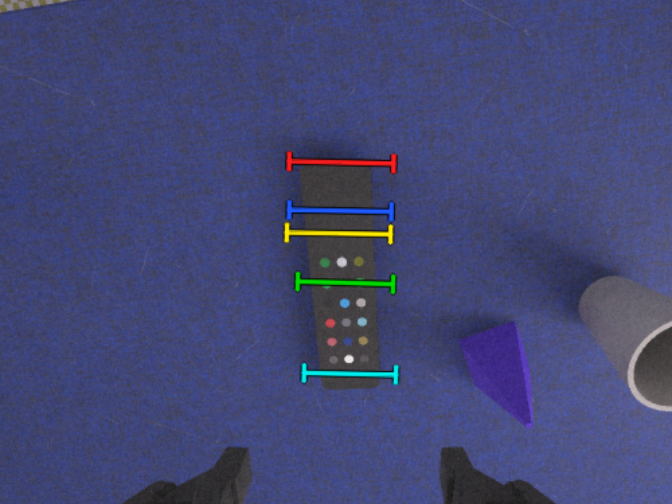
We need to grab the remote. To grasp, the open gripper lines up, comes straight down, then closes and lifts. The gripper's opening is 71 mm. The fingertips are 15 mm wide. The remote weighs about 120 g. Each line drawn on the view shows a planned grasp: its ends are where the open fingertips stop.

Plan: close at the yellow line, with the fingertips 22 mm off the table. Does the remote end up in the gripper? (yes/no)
no
